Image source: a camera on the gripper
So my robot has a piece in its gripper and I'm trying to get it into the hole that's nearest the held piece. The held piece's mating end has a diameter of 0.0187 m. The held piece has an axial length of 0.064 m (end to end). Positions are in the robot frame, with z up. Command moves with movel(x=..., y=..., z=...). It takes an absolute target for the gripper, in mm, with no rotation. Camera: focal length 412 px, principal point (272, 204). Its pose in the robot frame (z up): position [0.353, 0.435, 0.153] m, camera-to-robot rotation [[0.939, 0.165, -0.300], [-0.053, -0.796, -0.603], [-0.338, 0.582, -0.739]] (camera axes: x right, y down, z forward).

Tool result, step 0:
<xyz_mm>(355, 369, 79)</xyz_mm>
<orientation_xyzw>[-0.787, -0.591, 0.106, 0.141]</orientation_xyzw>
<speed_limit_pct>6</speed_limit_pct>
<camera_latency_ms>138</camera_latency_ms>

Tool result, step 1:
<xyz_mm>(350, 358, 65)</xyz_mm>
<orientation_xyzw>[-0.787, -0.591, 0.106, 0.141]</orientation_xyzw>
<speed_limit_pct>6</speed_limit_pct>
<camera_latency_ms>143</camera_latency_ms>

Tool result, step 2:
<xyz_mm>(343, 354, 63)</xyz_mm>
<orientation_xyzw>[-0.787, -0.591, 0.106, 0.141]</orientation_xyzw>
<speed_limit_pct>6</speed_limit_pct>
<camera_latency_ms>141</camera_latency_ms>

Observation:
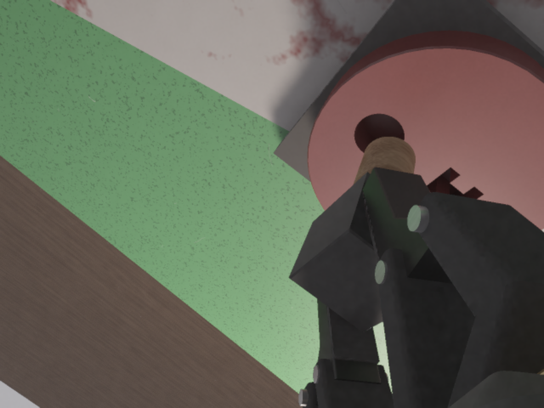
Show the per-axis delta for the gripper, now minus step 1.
(-7, -4, -2)
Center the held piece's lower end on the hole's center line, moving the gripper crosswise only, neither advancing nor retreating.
movel(x=336, y=349, z=63)
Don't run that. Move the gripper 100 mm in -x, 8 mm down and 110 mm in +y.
movel(x=243, y=464, z=55)
